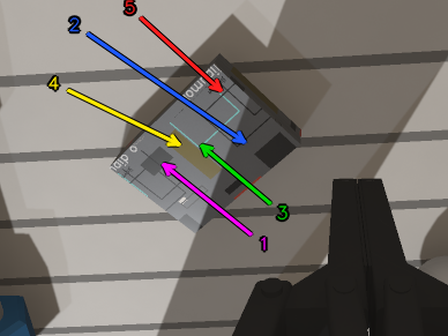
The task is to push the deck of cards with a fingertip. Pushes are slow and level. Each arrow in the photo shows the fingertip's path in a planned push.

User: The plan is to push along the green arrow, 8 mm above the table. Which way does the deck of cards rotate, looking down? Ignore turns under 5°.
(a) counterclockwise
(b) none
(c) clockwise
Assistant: b
